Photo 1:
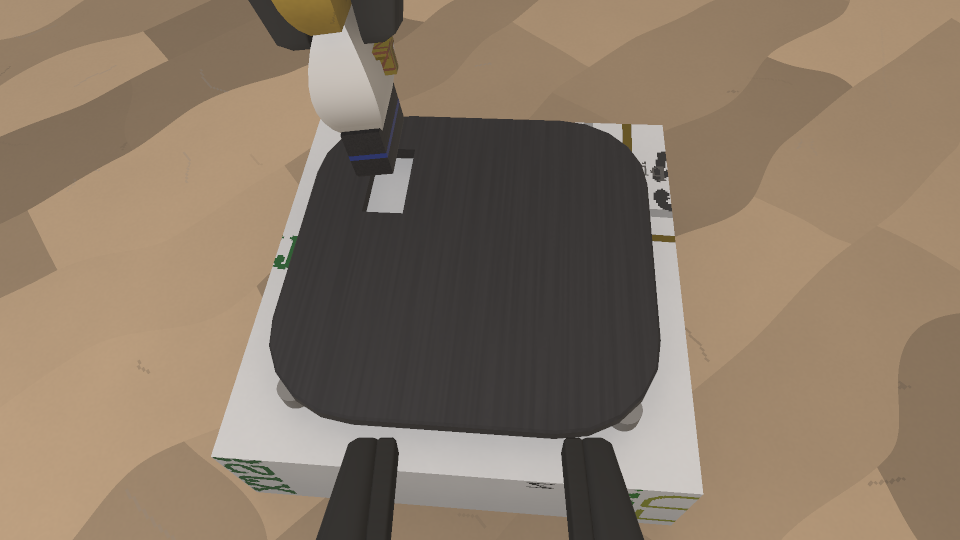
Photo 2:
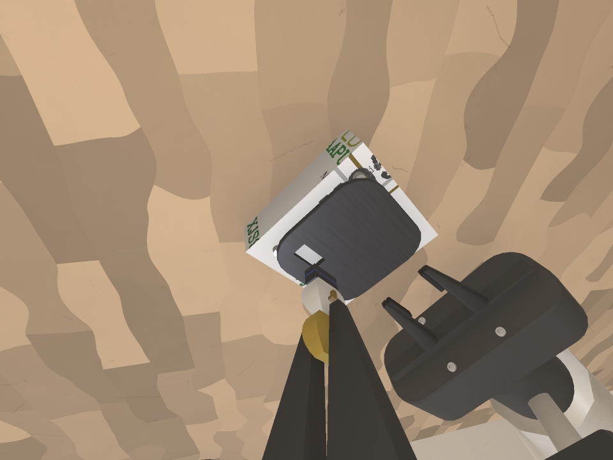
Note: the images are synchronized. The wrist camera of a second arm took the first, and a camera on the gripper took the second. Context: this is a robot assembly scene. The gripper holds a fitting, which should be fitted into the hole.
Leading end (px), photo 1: x=382, y=147
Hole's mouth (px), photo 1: x=389, y=179
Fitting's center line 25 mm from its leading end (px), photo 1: x=333, y=8
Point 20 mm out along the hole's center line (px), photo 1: x=369, y=96
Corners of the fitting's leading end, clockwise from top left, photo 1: x=371, y=124, x=403, y=121, x=393, y=173, x=358, y=176
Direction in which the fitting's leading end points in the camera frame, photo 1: [0.15, 0.64, 0.76]
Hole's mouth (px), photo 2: x=309, y=257
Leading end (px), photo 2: x=320, y=274
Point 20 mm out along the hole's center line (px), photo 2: x=319, y=286
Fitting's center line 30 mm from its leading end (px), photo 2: x=327, y=331
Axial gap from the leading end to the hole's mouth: 0.0112 m
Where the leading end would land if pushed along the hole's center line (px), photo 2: x=314, y=258
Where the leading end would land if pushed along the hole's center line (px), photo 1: x=392, y=191
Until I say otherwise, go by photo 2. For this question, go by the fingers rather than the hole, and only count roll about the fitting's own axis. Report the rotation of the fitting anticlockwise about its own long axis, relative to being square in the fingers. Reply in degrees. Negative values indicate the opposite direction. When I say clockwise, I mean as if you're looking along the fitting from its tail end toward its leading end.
+3
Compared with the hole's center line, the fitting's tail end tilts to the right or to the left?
Left
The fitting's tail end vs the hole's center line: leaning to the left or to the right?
Left
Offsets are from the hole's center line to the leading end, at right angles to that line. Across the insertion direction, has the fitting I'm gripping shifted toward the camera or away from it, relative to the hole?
It has shifted away from the camera.
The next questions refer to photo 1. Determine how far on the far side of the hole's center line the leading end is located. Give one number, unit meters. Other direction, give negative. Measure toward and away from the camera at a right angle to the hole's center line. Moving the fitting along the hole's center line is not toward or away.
-0.0030
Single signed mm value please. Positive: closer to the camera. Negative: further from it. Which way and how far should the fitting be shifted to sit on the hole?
-3.0
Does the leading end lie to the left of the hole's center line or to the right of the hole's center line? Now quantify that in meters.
0.0000 m
